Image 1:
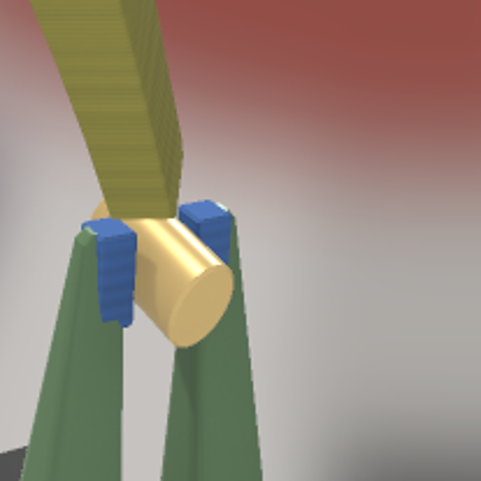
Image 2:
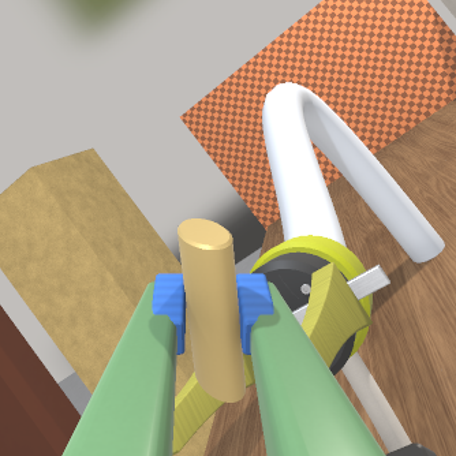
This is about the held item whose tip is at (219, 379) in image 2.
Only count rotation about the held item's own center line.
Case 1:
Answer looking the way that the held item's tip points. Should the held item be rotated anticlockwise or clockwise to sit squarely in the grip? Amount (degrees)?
clockwise, 30 degrees

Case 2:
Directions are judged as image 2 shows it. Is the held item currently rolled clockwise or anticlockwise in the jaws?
anticlockwise

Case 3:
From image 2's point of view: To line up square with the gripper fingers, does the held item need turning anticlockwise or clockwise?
clockwise

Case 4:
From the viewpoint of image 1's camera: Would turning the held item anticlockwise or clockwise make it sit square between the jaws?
anticlockwise
